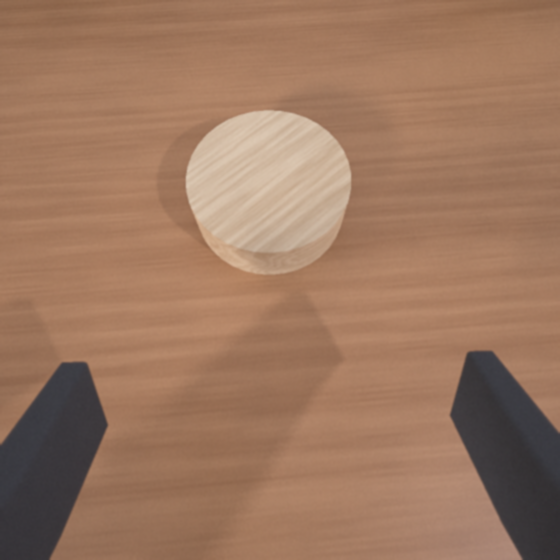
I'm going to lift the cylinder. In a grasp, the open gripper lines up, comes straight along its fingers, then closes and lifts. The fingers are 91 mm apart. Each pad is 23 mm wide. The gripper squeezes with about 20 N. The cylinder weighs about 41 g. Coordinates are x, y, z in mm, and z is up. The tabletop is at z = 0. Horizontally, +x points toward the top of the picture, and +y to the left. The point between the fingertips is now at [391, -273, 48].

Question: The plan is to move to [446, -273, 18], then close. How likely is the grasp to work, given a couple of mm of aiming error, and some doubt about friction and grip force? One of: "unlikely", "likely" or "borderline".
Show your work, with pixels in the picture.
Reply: Open fingertips: [154, 245] and [402, 239]
Their height above the table: 18 mm
Way in: clear.
The fingers overlap it by 7 mm from their tips.
They meet a corner or a slope.
That's too steep for friction to hold.
Answer: unlikely
